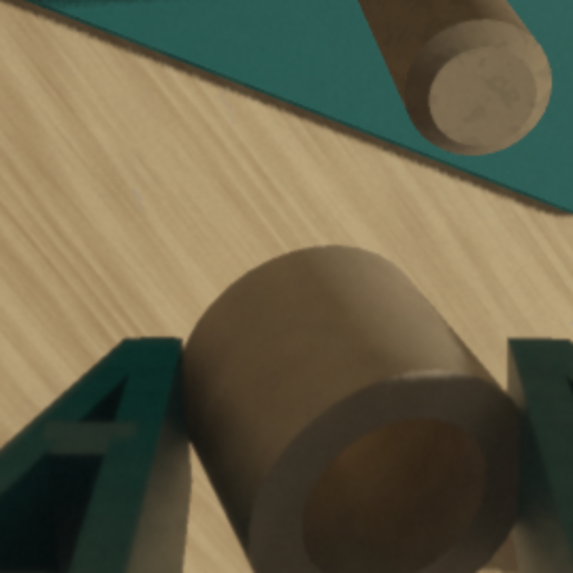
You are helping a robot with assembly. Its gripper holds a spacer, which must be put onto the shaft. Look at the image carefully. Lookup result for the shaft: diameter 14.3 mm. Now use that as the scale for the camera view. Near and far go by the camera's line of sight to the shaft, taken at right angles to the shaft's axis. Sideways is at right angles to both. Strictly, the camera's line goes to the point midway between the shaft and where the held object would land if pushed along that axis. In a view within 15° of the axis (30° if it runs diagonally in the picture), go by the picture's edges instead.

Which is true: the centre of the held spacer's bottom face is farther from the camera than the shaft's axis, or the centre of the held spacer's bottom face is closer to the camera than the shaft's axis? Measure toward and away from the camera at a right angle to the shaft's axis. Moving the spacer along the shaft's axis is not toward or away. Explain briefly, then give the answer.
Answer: Leading end at [303, 362], shaft at [483, 97]
Gap along the axis ≈ 20.7 mm
Pushed straight on, it lands at [279, 237]
Its miss has a component of 66.1 px farther from the camera
Scale that way ≈ 9.23 px/mm
Offset = 66.1 / 9.23 = 7.2 mm
So: farther

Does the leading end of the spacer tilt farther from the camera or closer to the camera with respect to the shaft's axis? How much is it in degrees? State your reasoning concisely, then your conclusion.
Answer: If it were straight, the spacer would be seen about 35° from end-on
It's seen about 42° from end-on
Its rear end leans 42 - 35 = 7° farther from the camera, so its leading end points closer to the camera
So: closer, 7°
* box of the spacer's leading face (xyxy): [174, 243, 425, 475]
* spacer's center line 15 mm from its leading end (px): [380, 480]
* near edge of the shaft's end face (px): [467, 50]
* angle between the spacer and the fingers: 23°
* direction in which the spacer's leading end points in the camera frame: [-0.31, -0.34, 0.89]
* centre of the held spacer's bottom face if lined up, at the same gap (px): [543, 202]
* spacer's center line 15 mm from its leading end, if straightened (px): [326, 483]
